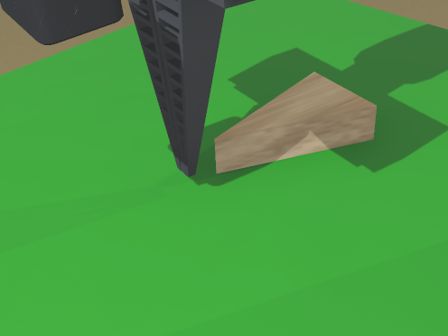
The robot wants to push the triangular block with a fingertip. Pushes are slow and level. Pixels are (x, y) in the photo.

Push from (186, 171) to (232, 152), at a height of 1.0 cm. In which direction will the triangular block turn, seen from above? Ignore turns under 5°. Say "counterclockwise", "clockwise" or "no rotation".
no rotation
